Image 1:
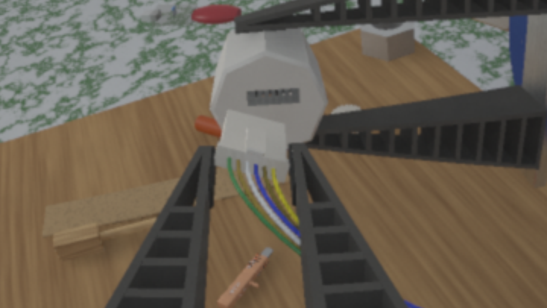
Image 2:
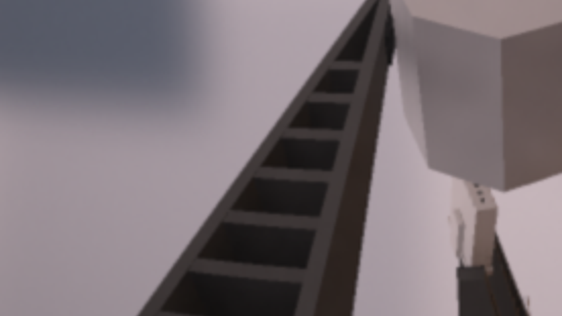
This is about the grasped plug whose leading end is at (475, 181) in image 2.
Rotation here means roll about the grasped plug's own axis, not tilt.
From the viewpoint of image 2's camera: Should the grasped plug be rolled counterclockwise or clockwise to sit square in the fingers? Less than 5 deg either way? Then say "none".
clockwise
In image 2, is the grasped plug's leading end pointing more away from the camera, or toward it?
toward
